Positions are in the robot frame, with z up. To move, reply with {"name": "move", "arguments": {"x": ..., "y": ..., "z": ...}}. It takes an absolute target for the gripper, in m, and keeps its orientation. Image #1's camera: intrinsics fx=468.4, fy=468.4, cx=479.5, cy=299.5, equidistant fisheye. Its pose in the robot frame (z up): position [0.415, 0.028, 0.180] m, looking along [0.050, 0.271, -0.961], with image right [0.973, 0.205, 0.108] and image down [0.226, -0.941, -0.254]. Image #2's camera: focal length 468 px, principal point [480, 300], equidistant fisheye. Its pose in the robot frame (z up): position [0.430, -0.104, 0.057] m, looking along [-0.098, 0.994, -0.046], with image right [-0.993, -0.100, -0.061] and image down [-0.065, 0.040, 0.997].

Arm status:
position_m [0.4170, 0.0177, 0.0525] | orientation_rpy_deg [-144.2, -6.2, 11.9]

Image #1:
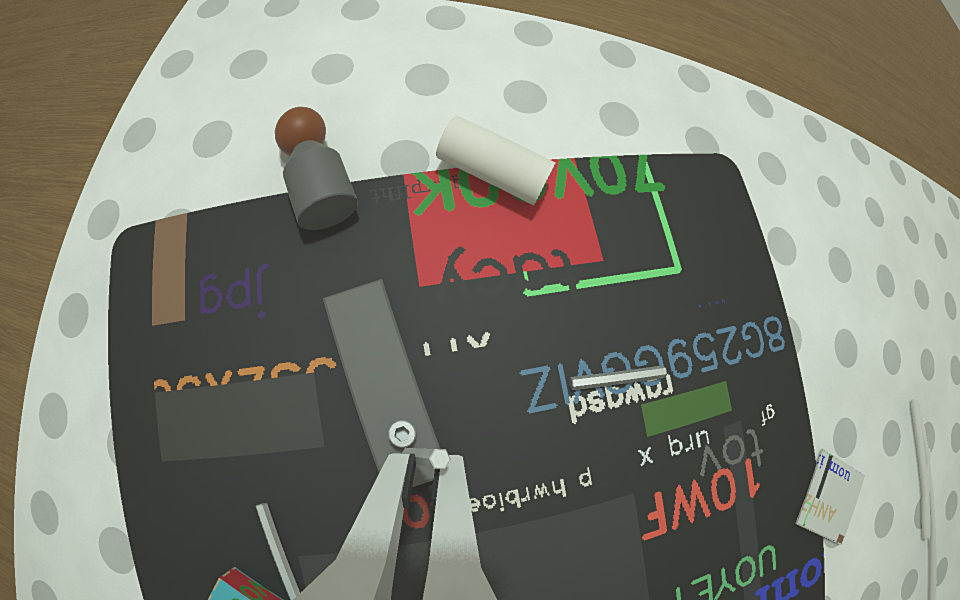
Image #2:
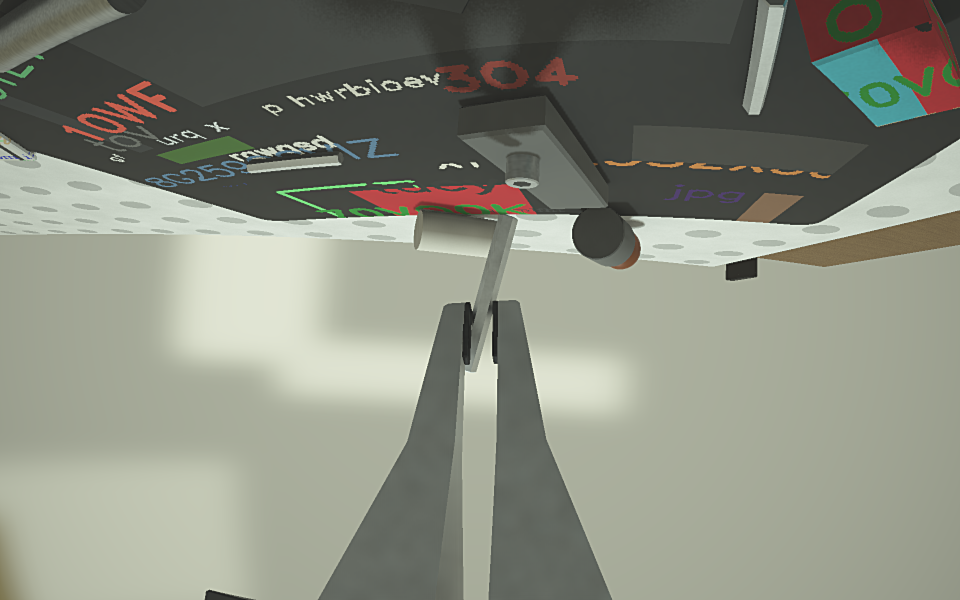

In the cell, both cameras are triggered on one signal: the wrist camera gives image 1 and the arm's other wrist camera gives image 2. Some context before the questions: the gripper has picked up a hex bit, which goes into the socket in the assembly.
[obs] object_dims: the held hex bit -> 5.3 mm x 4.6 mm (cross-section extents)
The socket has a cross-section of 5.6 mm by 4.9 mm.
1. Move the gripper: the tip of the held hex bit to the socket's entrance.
{"name": "move", "arguments": {"x": 0.4128, "y": 0.0234, "z": 0.0414}}
